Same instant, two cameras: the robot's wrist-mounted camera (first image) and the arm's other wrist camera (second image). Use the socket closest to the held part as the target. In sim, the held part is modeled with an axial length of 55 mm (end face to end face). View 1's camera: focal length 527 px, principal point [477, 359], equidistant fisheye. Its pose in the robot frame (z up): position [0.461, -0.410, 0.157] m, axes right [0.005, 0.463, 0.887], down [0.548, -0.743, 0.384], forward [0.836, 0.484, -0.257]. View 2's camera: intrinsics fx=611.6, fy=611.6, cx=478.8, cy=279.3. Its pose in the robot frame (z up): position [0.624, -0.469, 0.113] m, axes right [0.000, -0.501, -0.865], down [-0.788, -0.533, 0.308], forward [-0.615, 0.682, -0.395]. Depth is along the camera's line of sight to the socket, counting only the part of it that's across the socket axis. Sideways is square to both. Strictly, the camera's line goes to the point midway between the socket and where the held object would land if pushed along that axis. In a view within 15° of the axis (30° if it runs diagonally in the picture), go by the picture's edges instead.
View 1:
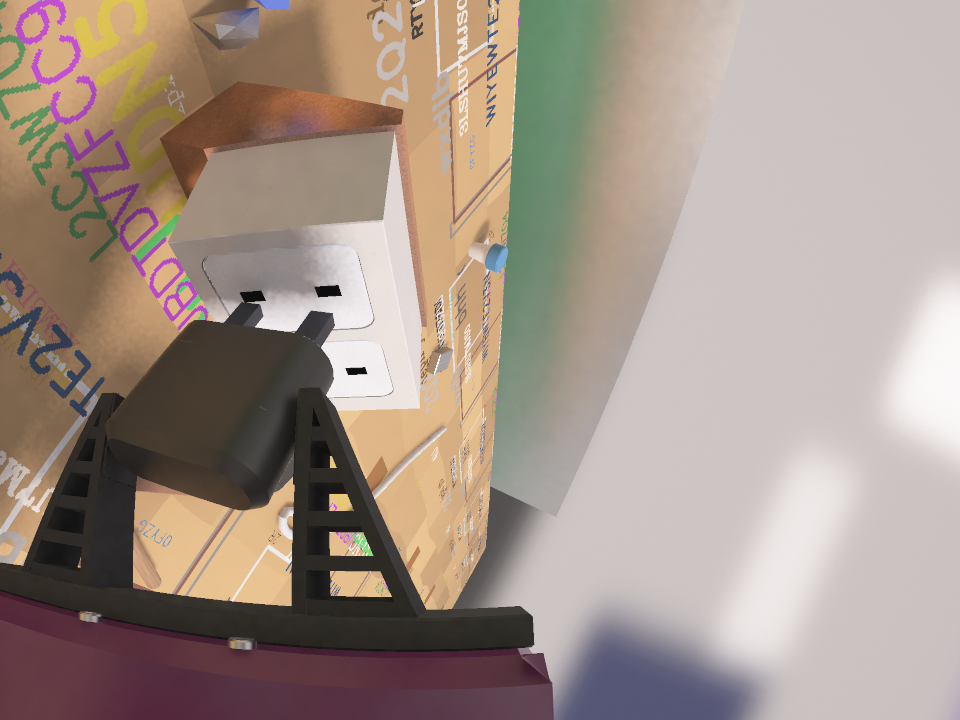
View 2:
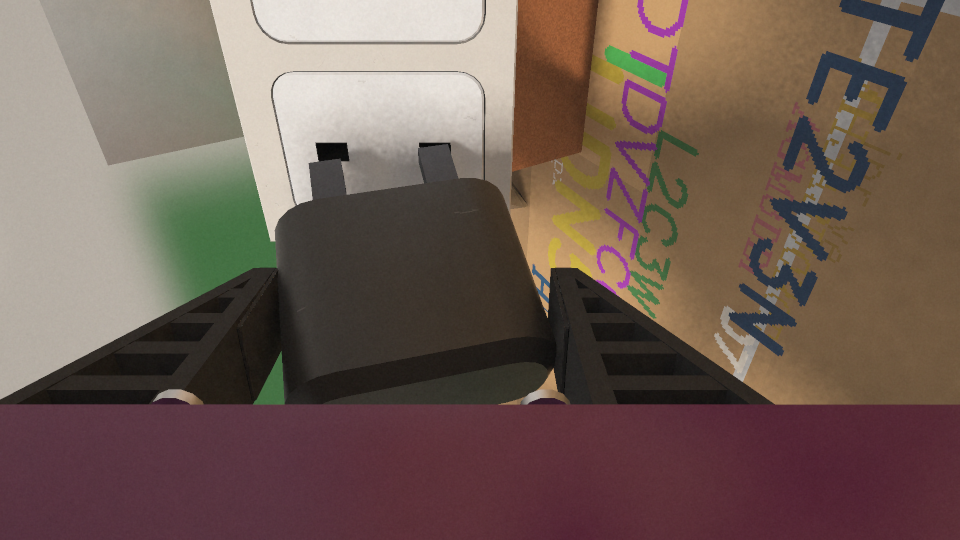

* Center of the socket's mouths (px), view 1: [289, 293]
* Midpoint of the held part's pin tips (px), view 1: [287, 312]
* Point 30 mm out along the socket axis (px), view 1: [270, 390]
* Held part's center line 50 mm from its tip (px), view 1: [185, 455]
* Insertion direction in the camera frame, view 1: [-0.04, -0.84, 0.55]
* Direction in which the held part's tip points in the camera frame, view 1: [0.19, -0.64, 0.74]
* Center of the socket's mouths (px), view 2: [383, 152]
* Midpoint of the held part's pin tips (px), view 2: [380, 159]
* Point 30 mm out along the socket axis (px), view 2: [362, 229]
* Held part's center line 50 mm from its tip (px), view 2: [424, 370]
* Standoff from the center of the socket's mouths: 5.4 mm
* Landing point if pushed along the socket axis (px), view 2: [383, 147]
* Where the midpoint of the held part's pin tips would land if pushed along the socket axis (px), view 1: [290, 296]
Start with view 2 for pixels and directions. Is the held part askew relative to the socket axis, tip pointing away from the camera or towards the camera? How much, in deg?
Towards, 11°
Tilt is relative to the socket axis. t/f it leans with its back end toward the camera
false
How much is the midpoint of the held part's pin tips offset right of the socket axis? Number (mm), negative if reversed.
-0.4
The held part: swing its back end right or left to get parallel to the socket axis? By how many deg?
Left, 18°
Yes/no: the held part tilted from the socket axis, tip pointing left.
Yes
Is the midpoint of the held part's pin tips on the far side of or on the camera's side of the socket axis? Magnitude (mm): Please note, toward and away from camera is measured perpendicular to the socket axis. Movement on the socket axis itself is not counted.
Camera's side, 1.1 mm
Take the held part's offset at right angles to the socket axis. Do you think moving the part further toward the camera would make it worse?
Yes
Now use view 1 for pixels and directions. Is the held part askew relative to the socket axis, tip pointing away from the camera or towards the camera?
Away
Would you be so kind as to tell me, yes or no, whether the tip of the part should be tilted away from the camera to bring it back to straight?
No
